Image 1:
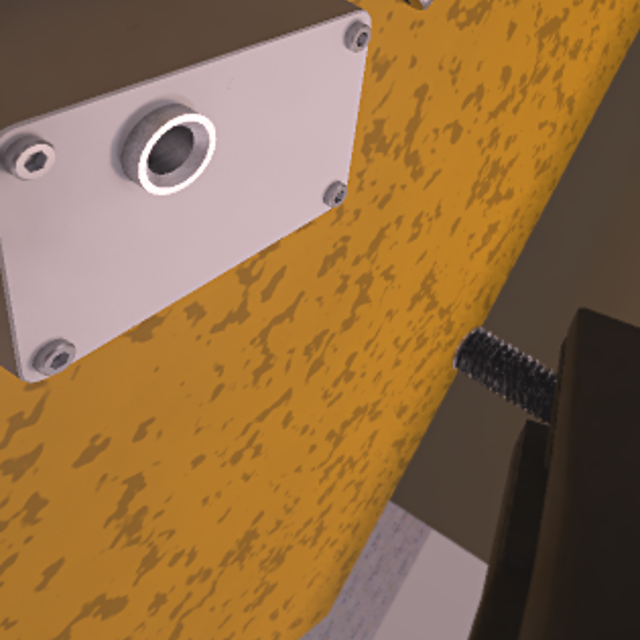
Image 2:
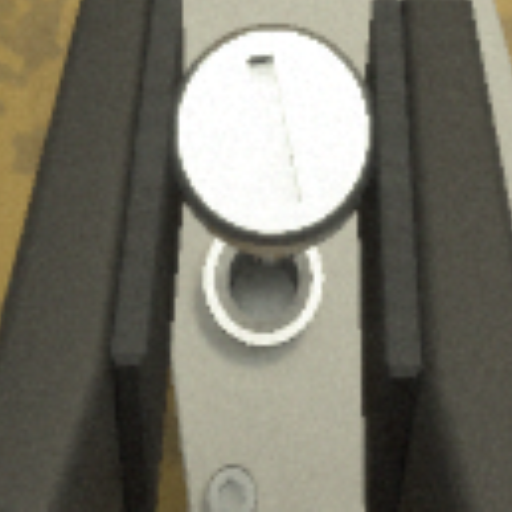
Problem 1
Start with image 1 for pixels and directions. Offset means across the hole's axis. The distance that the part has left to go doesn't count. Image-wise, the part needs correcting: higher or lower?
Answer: Higher

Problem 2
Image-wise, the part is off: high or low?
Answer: Low

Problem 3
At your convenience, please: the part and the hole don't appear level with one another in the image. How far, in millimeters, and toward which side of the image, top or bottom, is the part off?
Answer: Toward the bottom, 2.4 mm

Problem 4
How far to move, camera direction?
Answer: 1.8 mm away from the camera.

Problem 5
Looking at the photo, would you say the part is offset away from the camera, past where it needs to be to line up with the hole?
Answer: No
